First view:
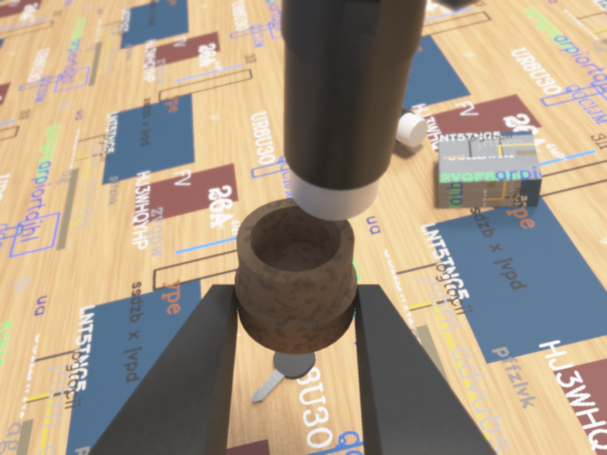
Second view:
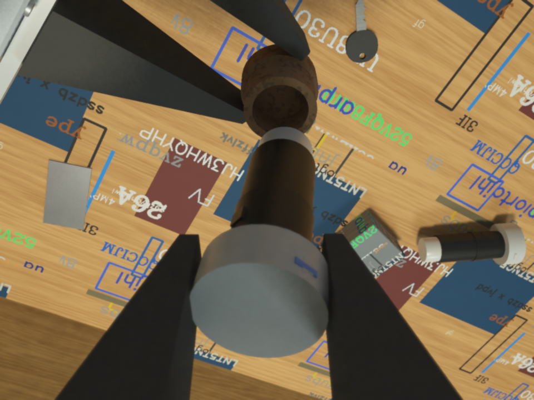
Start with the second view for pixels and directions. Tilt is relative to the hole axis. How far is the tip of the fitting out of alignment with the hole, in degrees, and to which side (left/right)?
7 degrees, right
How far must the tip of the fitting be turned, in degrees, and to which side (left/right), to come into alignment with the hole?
7 degrees, left
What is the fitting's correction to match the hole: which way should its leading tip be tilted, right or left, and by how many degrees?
Left, 7 degrees
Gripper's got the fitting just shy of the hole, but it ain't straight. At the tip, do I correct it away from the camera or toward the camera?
Toward
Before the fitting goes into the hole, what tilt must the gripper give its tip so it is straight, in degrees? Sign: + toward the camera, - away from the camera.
+4°
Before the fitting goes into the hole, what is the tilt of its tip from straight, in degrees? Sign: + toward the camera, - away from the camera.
-4°
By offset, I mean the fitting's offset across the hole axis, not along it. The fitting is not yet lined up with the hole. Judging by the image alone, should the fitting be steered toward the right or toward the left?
Toward the left
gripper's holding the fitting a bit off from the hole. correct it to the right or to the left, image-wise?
to the left
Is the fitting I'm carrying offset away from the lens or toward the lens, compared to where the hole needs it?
It's offset away from the lens.
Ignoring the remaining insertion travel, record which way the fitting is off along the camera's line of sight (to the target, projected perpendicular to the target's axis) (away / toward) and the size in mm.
Away, 12.2 mm
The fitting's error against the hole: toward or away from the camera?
Away
